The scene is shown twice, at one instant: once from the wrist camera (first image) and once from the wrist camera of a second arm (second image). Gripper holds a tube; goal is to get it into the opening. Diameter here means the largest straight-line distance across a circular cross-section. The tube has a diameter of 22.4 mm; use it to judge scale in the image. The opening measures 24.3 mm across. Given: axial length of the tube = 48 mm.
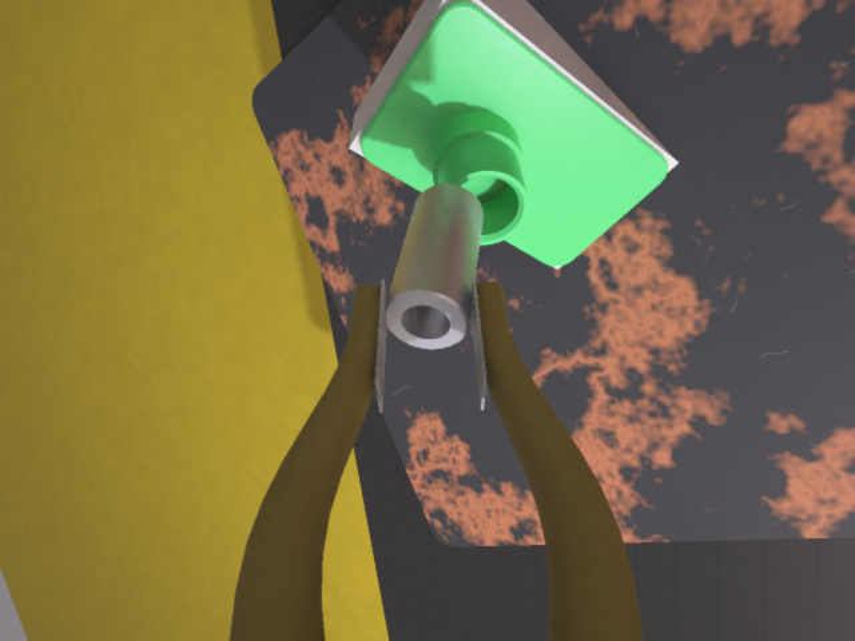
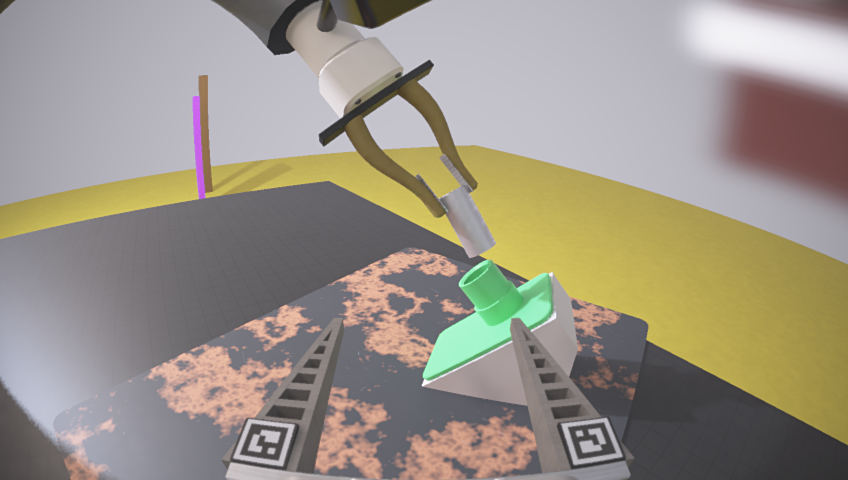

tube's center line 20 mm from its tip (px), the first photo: (440, 254)
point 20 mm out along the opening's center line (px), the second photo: (459, 252)
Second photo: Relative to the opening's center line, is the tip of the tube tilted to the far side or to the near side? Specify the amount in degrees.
2.8 degrees to the near side
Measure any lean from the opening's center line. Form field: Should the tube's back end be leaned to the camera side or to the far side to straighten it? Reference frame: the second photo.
The back end should be leaned 2.8° to the camera side.
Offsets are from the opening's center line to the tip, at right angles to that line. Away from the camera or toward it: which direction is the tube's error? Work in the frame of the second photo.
Toward the camera.
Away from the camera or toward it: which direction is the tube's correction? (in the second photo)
Away from the camera.
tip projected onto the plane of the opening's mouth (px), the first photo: (447, 194)
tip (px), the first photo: (448, 213)
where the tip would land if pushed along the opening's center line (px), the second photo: (491, 261)
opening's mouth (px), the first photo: (484, 210)
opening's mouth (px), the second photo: (475, 272)
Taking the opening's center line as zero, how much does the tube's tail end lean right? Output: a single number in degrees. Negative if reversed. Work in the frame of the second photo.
9.2
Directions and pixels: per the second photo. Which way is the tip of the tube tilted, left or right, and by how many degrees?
Left, 9.2 degrees
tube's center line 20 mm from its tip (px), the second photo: (469, 225)
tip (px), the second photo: (482, 250)
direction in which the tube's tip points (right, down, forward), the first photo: [0.14, -0.72, 0.68]
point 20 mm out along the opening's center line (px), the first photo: (489, 247)
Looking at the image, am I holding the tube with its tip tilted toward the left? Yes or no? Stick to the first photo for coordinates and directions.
No
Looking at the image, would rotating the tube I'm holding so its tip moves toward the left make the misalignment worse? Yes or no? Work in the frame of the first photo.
No
